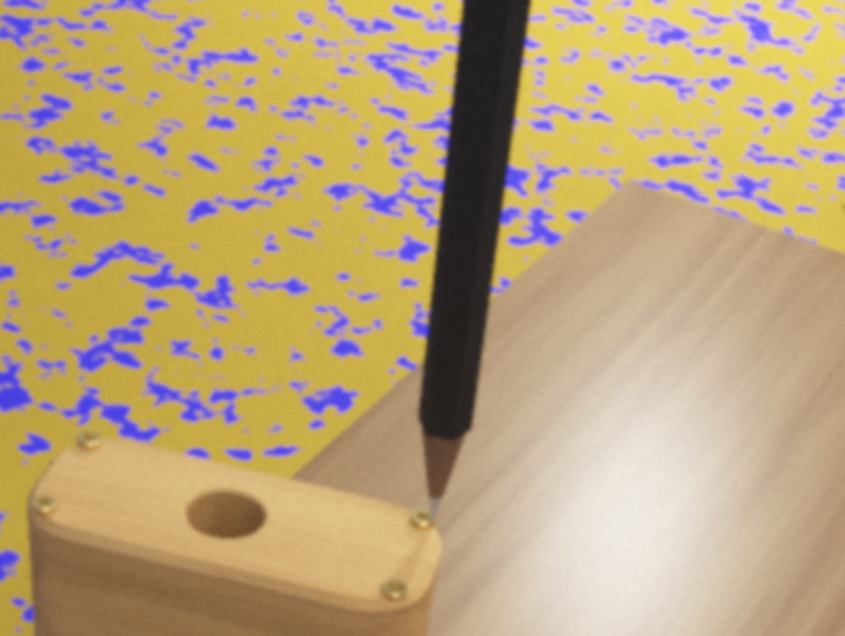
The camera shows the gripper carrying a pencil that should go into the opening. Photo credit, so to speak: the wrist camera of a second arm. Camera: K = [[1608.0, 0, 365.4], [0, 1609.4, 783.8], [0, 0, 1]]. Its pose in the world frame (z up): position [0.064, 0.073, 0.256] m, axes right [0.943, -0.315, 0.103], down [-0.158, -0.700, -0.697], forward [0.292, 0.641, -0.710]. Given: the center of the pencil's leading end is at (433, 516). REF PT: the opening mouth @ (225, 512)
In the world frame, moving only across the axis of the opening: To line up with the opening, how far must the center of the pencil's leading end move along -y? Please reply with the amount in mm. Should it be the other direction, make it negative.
-10.5

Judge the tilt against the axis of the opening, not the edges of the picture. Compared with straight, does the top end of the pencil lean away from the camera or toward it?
toward

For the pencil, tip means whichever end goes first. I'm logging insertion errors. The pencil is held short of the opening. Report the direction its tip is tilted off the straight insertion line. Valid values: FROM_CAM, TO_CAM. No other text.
FROM_CAM

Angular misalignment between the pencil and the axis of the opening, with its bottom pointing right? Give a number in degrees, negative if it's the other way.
2.1

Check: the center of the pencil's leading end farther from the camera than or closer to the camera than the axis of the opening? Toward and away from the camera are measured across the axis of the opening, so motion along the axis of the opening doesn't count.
farther

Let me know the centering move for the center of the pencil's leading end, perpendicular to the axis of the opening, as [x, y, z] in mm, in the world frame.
[-38.7, 10.5, 0.0]

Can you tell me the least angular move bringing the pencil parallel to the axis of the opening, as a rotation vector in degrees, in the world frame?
[-3, 4, 0]
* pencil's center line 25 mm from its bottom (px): (446, 410)
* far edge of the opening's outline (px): (229, 489)
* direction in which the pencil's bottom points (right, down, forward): [-0.06, 0.64, 0.76]
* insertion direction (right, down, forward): [-0.10, 0.70, 0.71]
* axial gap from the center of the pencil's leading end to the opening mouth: 1.7 mm
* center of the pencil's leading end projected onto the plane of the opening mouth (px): (432, 523)
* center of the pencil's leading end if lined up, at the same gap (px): (225, 505)
